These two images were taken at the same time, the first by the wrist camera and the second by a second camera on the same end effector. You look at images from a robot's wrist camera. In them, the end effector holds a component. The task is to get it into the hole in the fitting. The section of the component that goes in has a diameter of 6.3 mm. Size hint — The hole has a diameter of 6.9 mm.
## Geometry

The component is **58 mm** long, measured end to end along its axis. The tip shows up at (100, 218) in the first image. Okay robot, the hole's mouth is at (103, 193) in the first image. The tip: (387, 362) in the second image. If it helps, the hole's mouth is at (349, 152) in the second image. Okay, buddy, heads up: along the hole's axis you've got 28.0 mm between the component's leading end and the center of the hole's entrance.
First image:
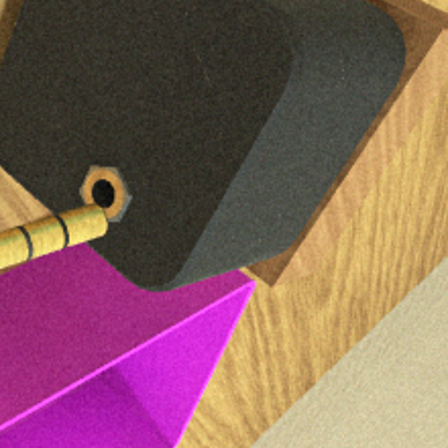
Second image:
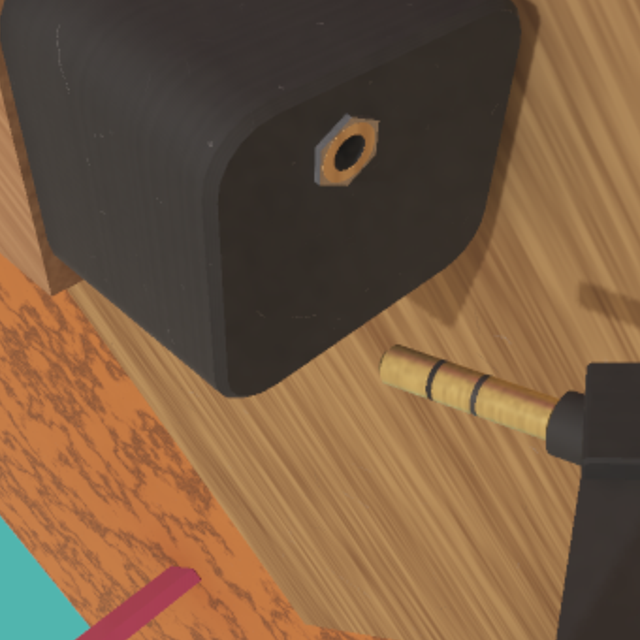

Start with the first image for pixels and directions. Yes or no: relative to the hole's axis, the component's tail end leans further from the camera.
yes
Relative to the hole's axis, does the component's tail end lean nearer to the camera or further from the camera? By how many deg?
19° further
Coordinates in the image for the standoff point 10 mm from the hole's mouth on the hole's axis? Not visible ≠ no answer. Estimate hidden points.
(73, 199)
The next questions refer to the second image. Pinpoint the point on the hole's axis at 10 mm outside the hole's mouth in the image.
(395, 187)
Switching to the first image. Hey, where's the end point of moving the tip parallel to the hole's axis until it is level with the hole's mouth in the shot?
(189, 199)
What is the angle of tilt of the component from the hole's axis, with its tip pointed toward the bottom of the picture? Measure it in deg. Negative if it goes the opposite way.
-5
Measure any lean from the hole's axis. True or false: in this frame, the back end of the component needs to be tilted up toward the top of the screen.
True
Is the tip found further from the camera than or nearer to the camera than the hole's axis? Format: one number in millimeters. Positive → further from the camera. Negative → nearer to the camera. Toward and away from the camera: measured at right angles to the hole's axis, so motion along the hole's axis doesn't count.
-21.9
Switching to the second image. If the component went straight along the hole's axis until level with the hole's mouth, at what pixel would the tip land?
(256, 258)
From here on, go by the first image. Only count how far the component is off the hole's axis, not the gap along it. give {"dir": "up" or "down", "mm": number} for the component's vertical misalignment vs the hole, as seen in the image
{"dir": "down", "mm": 4.8}
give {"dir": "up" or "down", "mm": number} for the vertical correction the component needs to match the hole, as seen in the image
{"dir": "up", "mm": 4.8}
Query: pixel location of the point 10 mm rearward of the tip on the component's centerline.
(54, 232)
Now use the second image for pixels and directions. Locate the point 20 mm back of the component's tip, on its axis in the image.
(501, 401)
